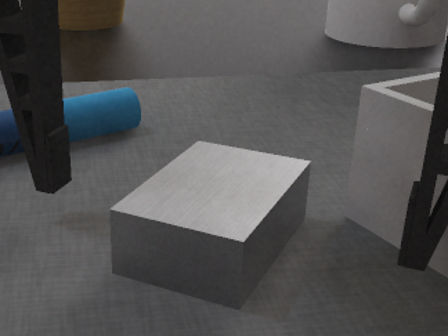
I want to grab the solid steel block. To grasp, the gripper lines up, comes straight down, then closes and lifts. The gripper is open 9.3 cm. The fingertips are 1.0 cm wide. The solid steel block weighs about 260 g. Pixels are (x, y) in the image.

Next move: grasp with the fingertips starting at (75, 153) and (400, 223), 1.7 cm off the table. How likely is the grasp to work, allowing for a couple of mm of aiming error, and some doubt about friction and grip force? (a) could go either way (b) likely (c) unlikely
a
